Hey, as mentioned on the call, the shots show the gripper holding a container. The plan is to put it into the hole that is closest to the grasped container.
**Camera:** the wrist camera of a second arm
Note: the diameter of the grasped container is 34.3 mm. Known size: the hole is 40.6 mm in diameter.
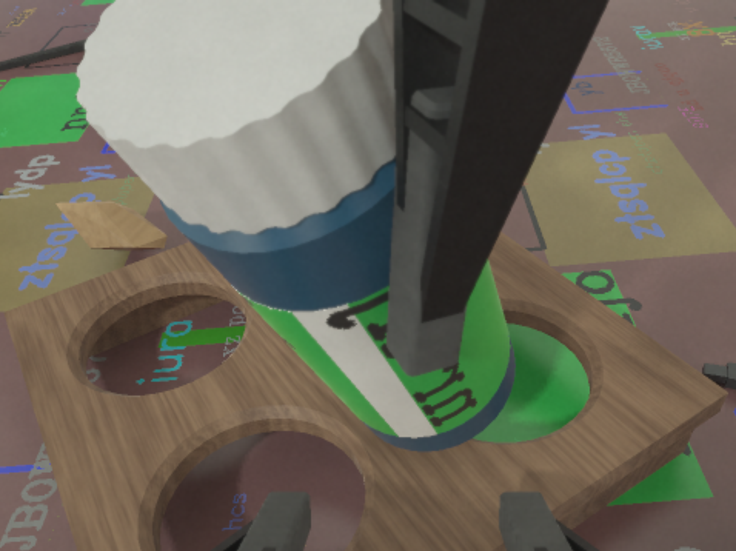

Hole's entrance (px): (499, 363)
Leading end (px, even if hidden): (433, 375)
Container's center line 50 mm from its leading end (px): (348, 226)
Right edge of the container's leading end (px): (506, 370)
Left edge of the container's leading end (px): (364, 379)
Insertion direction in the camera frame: [0.06, 0.69, 0.72]
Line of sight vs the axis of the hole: 44°
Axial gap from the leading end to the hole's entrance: 5.7 mm
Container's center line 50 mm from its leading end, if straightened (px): (423, 146)
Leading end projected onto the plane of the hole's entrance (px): (433, 393)
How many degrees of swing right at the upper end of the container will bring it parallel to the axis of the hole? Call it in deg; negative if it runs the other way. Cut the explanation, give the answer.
11
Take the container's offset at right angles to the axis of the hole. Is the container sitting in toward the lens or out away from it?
in
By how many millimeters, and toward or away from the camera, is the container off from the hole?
9.2 mm toward the camera.
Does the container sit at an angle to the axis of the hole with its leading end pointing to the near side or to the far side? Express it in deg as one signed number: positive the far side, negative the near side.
19
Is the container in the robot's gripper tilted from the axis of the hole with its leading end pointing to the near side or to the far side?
Far side
